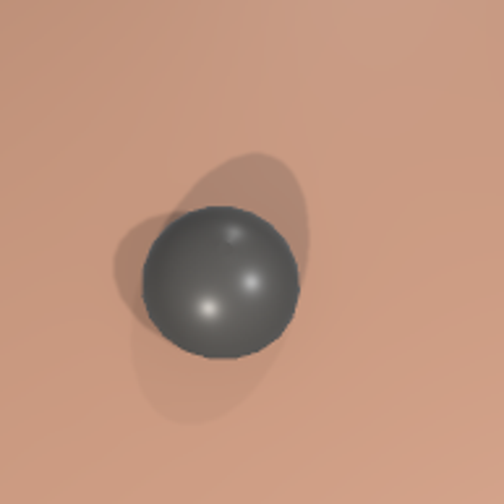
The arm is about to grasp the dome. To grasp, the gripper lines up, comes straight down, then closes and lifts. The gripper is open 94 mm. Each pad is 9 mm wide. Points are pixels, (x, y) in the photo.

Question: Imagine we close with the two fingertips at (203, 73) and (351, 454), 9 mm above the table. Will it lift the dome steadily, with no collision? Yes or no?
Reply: No
